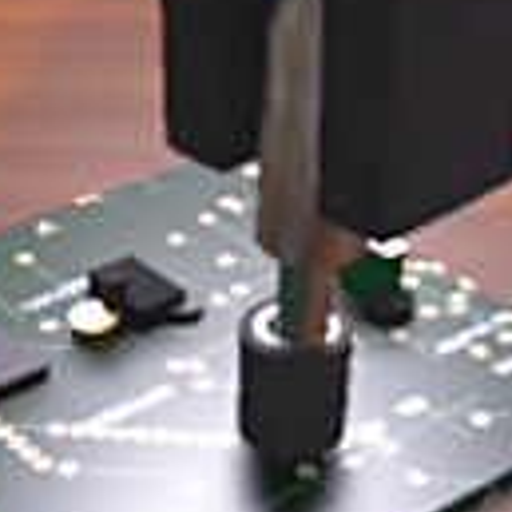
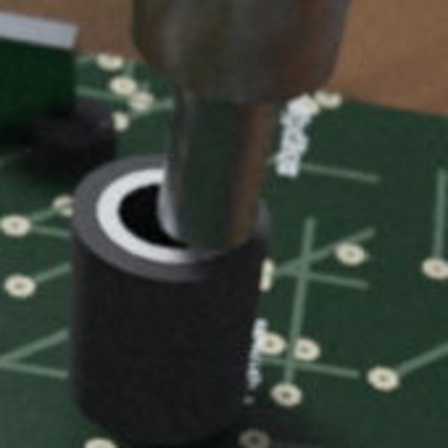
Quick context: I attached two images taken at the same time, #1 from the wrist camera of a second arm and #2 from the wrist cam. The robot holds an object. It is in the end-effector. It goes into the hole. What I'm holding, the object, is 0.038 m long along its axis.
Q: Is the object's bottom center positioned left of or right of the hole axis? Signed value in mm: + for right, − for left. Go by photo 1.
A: 0.6

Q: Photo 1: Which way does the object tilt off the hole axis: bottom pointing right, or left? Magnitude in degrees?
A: left, 2°

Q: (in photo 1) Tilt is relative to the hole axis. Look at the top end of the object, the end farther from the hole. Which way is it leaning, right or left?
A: Right

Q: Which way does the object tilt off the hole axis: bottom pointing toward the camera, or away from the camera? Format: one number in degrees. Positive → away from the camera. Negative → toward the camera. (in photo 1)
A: 1

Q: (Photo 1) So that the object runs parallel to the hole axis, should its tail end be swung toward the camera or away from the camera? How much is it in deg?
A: away, 1°

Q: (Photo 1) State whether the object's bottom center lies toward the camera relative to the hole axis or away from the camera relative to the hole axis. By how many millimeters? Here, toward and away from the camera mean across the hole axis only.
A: toward, 2.3 mm
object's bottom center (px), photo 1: (301, 337)
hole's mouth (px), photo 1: (296, 326)
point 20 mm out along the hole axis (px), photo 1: (305, 136)
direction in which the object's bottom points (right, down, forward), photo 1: [-0.02, 0.73, 0.69]
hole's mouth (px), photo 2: (171, 215)
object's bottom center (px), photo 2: (205, 230)
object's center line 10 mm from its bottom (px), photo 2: (231, 60)
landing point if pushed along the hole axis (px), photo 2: (204, 234)
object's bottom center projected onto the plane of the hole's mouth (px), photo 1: (301, 339)
